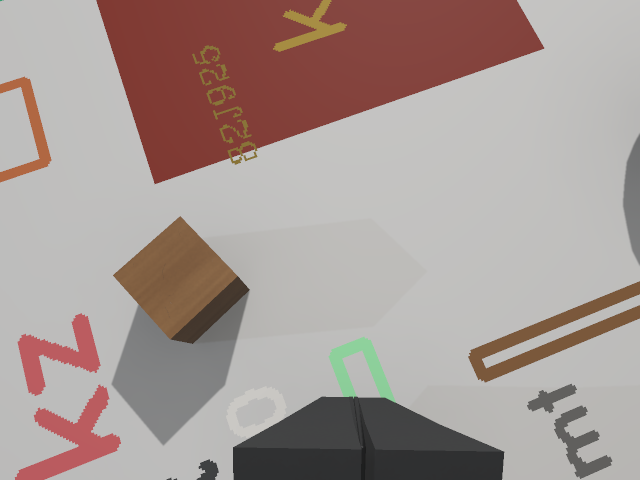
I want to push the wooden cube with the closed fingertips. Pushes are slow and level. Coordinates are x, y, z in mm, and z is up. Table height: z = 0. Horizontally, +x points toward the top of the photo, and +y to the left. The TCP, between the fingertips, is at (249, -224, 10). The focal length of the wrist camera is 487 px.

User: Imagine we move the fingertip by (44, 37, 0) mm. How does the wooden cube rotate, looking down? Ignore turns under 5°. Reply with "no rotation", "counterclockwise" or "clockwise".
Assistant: counterclockwise

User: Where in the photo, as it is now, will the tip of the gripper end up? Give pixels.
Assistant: (230, 273)

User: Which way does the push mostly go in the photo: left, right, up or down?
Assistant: up

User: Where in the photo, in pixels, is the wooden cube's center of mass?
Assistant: (186, 283)

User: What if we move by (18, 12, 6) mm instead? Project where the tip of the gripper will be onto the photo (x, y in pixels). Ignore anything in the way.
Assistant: (309, 359)
